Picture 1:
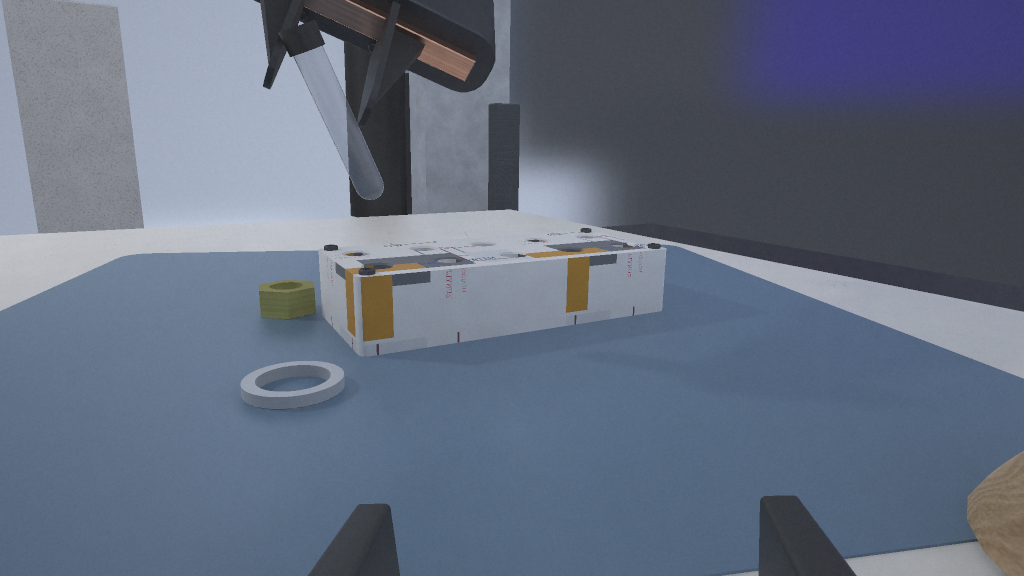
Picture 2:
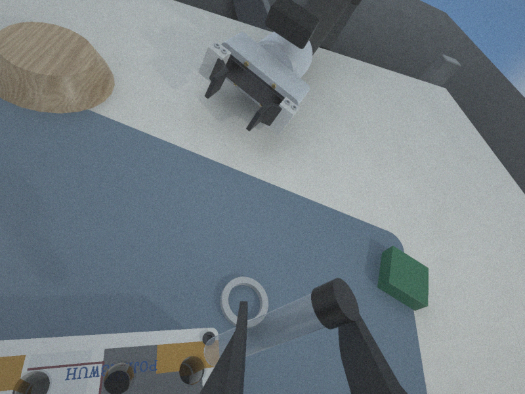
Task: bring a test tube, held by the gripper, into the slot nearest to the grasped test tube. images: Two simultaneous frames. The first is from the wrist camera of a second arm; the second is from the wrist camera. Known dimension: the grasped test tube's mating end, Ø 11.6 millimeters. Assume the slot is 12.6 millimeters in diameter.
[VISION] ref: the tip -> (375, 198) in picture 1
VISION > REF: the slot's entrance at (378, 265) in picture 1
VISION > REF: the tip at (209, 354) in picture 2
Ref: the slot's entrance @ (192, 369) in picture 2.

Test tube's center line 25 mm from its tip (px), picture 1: (349, 141)
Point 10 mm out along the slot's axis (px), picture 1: (377, 242)
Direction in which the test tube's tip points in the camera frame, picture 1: [0.30, 0.84, 0.46]
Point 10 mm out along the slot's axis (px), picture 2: (197, 367)
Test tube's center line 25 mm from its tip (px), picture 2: (249, 338)
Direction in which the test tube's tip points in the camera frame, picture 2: [-0.71, 0.51, 0.49]
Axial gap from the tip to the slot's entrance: 29 mm
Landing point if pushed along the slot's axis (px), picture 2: (194, 363)
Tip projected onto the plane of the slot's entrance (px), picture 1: (377, 267)
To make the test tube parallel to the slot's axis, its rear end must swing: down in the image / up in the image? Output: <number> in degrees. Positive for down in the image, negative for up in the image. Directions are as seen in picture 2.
7
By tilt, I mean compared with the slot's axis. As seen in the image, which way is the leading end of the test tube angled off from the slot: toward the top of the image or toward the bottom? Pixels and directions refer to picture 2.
bottom
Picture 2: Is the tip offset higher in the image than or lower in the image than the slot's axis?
Higher
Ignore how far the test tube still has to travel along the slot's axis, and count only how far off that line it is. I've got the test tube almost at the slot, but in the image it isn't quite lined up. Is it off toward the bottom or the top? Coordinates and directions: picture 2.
top
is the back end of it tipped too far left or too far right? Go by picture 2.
right
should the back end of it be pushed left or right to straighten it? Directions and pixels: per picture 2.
left
